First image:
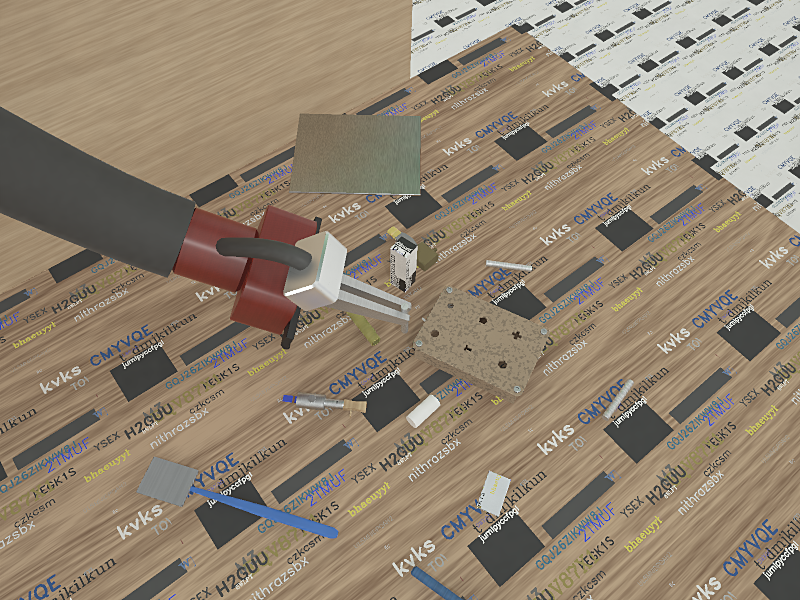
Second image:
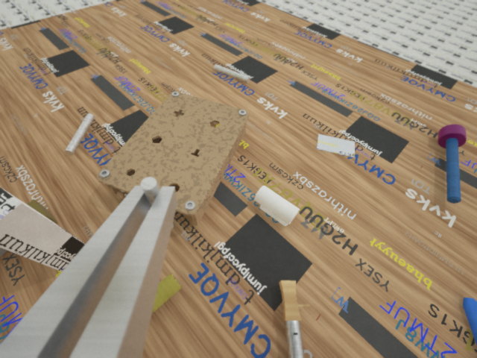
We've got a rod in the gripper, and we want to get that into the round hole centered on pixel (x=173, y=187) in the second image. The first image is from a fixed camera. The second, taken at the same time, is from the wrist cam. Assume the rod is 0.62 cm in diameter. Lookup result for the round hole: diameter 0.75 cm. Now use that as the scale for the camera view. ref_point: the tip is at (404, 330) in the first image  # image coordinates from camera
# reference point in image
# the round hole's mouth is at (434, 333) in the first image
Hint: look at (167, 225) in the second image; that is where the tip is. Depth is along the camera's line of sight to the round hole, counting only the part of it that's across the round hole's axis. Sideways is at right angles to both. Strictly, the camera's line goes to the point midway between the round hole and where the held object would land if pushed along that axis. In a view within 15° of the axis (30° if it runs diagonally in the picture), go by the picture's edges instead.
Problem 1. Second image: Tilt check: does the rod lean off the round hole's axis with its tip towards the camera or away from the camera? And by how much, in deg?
away, 2°
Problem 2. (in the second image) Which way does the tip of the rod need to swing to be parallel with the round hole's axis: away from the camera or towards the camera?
towards
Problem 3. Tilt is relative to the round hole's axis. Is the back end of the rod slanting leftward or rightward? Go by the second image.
It slants rightward.
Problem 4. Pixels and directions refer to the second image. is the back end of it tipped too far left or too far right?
right
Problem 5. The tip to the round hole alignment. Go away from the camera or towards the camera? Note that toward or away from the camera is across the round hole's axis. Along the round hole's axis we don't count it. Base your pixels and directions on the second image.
away
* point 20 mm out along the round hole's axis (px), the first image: (436, 322)
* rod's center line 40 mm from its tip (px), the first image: (404, 308)
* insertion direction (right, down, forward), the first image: [-0.01, 0.52, 0.86]
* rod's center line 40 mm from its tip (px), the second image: (150, 188)
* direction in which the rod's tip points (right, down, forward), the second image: [-0.07, 0.56, 0.83]
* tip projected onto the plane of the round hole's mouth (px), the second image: (168, 227)
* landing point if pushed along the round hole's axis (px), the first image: (404, 331)
